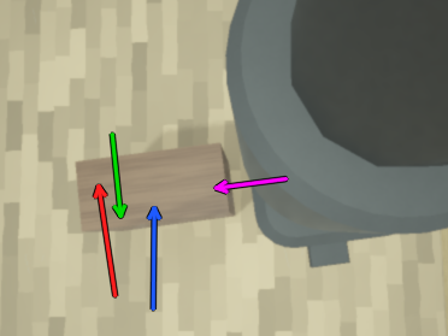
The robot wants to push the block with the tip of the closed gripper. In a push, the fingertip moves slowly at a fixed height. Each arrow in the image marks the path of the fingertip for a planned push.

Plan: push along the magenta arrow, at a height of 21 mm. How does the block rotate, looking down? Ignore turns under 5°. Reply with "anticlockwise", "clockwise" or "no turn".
no turn
